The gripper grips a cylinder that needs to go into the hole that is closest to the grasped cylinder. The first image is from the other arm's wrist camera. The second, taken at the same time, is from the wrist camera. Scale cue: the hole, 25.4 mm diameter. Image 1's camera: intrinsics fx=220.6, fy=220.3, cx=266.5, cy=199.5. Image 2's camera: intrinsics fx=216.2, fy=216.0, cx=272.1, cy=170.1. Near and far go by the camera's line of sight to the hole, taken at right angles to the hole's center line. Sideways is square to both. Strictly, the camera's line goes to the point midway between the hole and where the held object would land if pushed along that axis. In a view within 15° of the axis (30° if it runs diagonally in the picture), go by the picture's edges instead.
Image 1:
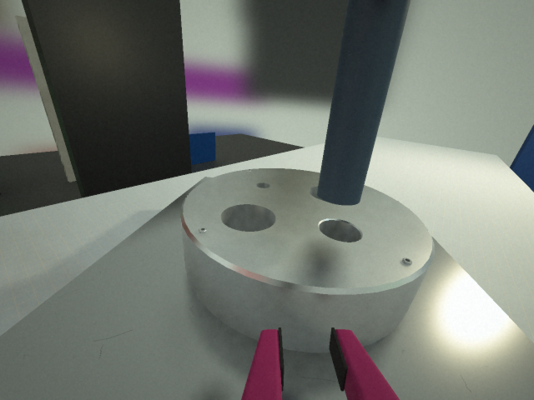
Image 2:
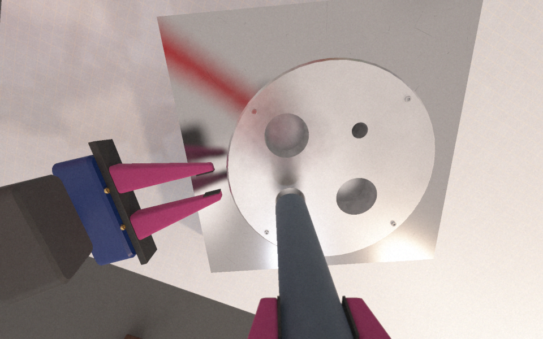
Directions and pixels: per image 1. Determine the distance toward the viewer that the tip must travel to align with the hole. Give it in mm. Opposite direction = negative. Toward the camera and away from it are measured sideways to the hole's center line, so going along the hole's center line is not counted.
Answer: -2
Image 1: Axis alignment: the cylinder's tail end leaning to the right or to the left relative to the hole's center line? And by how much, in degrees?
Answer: left, 1°
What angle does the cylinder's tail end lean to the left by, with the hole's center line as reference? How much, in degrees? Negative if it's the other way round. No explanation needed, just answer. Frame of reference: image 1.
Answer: 1
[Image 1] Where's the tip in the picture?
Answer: (338, 196)
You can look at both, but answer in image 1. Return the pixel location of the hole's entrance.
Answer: (339, 229)
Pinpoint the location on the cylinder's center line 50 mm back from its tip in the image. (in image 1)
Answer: (357, 101)
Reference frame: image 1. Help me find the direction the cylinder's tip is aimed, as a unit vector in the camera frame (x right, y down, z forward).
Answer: [-0.06, 0.91, 0.41]
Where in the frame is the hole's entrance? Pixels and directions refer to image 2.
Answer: (290, 201)
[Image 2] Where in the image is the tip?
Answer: (290, 207)
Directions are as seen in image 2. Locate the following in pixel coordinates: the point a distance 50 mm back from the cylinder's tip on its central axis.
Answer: (298, 249)
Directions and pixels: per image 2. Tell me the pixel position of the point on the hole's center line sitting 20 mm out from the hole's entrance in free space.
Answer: (292, 212)
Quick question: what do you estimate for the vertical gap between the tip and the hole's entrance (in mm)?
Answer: 22 mm
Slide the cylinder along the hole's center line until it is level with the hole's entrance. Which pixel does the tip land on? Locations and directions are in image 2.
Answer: (288, 195)
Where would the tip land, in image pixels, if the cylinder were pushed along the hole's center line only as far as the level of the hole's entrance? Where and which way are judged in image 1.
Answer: (330, 228)
